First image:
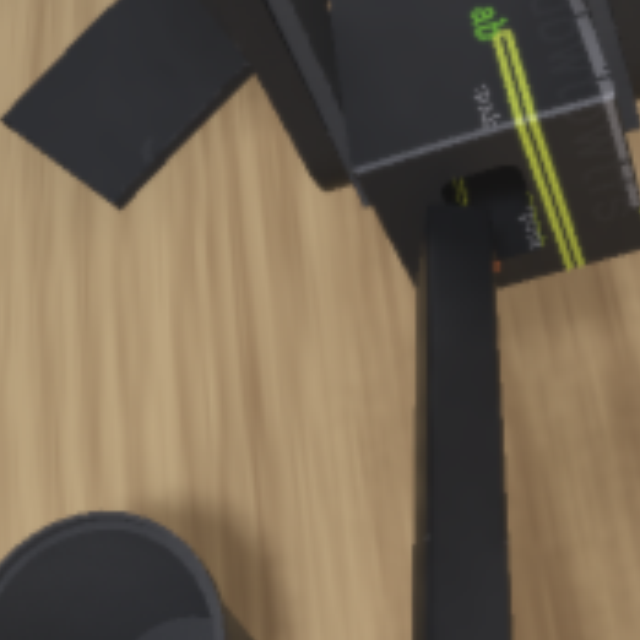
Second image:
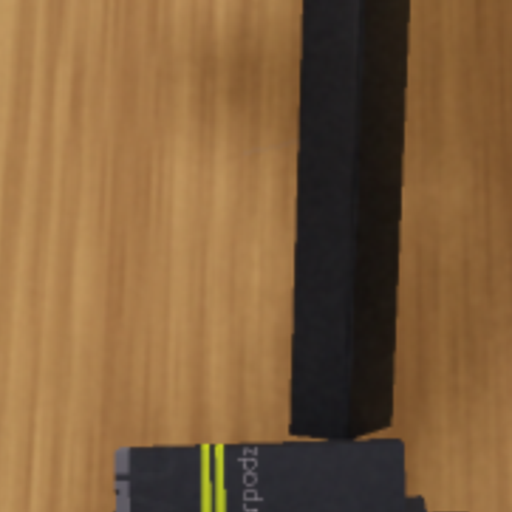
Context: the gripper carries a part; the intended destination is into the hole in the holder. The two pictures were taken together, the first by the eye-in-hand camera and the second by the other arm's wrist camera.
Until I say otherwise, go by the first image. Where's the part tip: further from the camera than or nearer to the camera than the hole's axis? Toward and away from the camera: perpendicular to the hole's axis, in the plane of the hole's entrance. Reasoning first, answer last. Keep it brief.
The first image: tip at (452, 252), hole at (495, 216)
The second image: tip at (342, 429), hole at (289, 446)
Let g be the gap along the axis, d the offset away from the first image's camera, and s the offset to the right in the first image
s ≈ -5.8 mm
In the first image it looks 3.2 mm out along the axis: 0.75 g + 0.66 d + 0.02 s = 3.2
In the second image it looks 1.7 mm out along the axis: 1.0 g - 0.03 d - 0.01 s = 1.7
Solving: g = 1.7 mm, d = 3.1 mm
Answer: Further
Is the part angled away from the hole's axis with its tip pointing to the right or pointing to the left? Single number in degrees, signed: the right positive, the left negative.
6
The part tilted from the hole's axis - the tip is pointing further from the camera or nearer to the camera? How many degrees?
Further, 12°
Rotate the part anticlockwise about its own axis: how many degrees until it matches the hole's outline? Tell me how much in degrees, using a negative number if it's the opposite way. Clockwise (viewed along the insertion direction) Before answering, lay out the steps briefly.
Across its tip, its midline runs from (421, 250) to (484, 255)
Matched to the hole, that would run from (422, 260) to (483, 245)
So it's rolled about 24° clockwise
Answer: 24
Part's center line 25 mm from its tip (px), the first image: (455, 402)
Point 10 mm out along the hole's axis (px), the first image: (509, 281)
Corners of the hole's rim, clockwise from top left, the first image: (437, 184), (517, 160), (548, 247), (474, 267)
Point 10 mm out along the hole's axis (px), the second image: (287, 360)
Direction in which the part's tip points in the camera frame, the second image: [-0.04, 0.99, 0.13]
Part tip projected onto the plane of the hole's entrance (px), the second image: (342, 445)
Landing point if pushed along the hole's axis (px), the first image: (450, 241)
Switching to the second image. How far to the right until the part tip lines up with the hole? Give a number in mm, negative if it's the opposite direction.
-6.2
